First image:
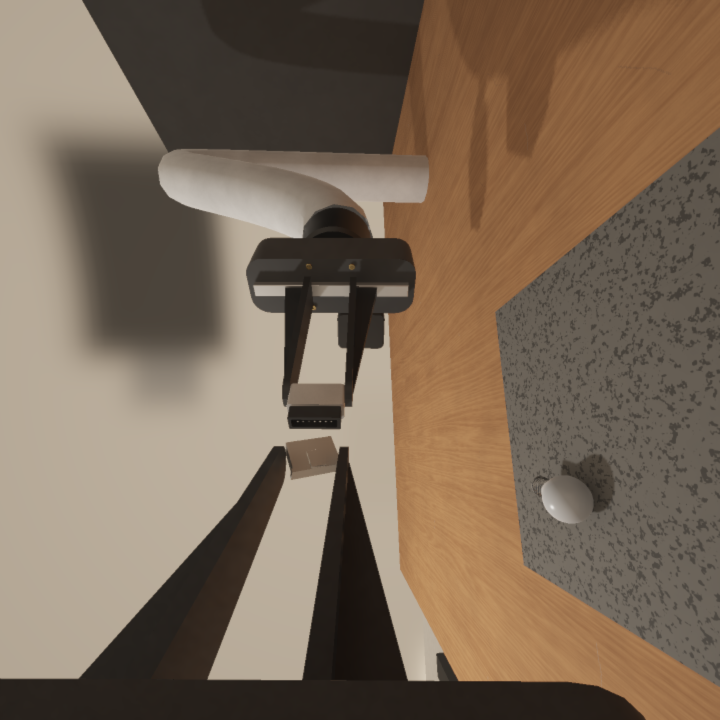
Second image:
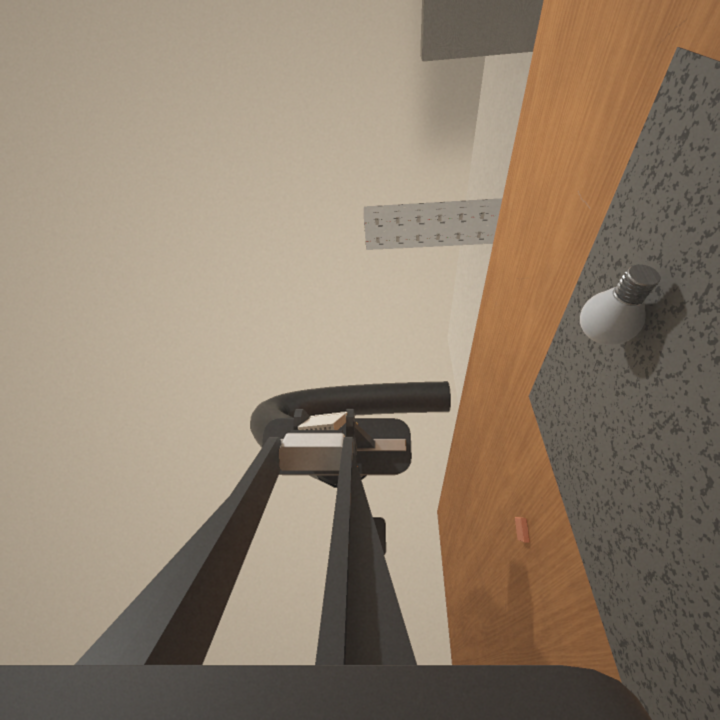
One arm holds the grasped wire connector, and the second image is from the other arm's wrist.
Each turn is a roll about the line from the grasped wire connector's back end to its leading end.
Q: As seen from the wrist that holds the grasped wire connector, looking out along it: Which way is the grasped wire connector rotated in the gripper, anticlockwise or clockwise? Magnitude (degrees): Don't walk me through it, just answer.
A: 14° clockwise
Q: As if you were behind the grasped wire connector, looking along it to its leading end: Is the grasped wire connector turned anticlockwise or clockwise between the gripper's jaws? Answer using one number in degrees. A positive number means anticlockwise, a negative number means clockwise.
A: -14
